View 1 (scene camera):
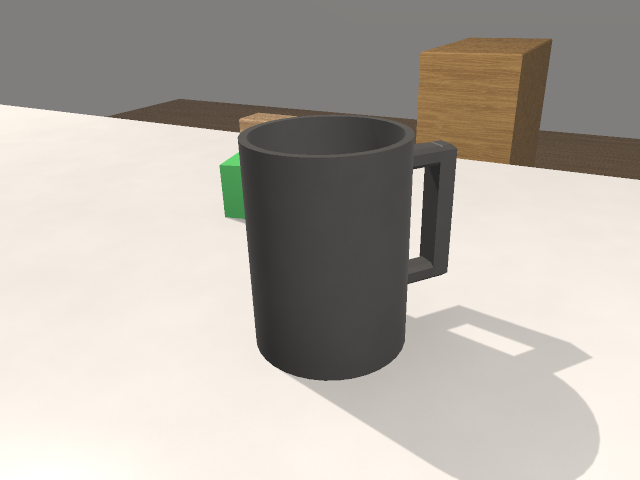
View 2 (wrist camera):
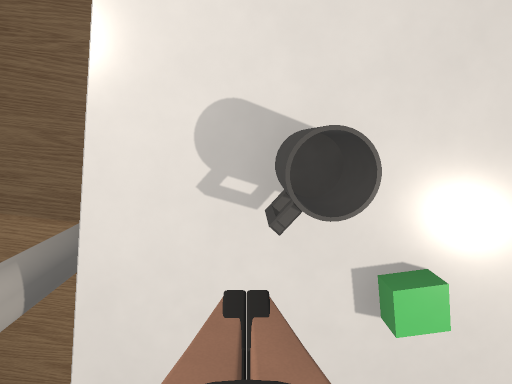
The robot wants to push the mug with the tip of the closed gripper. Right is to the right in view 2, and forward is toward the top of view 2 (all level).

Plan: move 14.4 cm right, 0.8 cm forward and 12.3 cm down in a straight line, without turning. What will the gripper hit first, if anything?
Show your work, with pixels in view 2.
Path of the gripper's tip: [246, 304] to [441, 216]
Height above the table: 23.0 cm to 10.7 cm
Nothing is in the way.
Answer: Nothing
